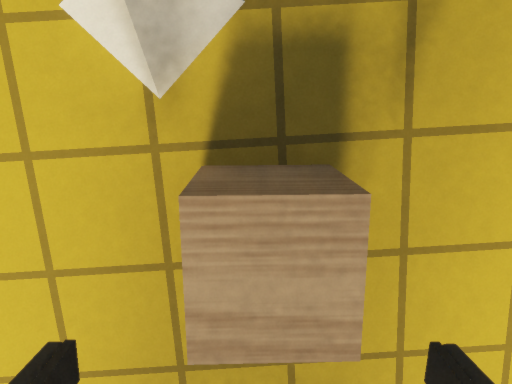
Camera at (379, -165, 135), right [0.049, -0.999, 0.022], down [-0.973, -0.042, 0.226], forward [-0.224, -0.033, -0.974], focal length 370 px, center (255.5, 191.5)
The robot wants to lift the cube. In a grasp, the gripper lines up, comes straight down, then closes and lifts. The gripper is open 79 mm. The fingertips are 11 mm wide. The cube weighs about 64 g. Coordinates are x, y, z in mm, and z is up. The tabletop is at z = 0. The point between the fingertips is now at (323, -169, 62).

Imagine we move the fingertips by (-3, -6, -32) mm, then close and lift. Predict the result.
It's held firmly, and lifts cleanly.
